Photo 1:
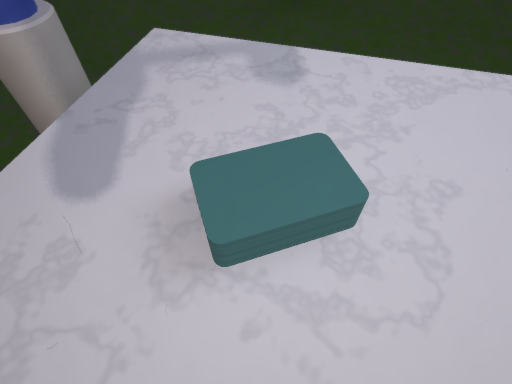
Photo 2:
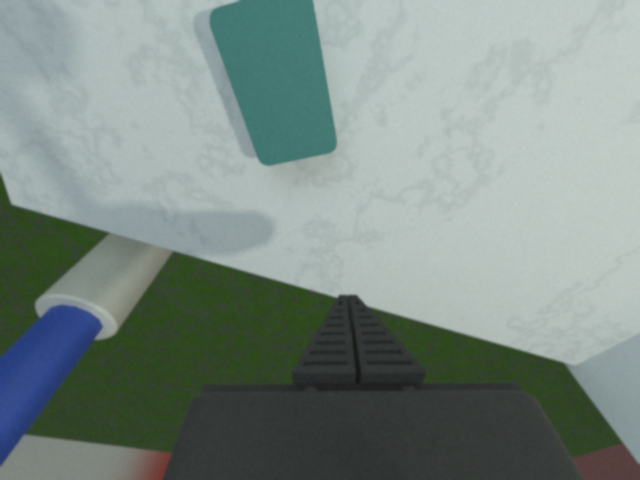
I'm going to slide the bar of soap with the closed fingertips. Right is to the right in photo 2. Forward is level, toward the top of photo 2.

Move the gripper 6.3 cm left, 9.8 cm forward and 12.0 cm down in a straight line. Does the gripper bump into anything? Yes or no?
Yes
